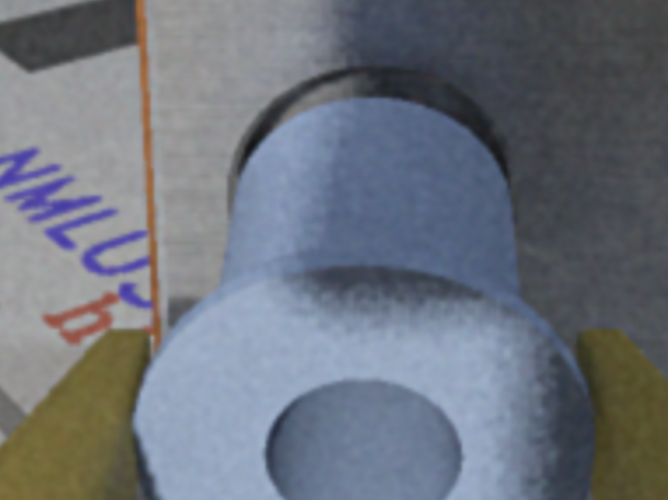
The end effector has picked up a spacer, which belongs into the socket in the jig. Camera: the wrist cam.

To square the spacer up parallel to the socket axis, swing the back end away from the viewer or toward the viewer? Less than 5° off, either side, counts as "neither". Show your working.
If it were straight, the spacer would be seen about 30° from end-on
It's seen about 32° from end-on
Its back end leans 32 - 30 = 2° away from the viewer, so its leading end points toward the viewer
=> neither

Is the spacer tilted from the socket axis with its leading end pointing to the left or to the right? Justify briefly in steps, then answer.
Leading end at (372, 221)
30 mm back along its center line: (364, 425)
If it were straight, that would be at (374, 413)
The difference has a component of 10.3 px to the left
At about 12.87 px/mm, that's 10.3 / 12.87 = 0.8 mm
Its back end leans asin(0.8 / 30) = 2° that way, so its leading end points to the right
=> Right

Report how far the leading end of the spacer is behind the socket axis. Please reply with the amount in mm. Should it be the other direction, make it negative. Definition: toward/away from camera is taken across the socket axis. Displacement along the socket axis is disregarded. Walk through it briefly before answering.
Leading end at (372, 221), socket at (372, 199)
Gap along the axis ≈ 4.3 mm
Pushed straight in, it lands at (372, 198)
Its miss has a component of 0.6 px toward the viewer
Scale that way ≈ 9.15 px/mm
Offset = 0.6 / 9.15 = 0.1 mm
=> -0.1

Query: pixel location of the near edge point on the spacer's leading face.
(370, 97)

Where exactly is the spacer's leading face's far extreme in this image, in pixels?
(374, 334)

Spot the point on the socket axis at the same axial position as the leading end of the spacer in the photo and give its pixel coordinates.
(373, 221)
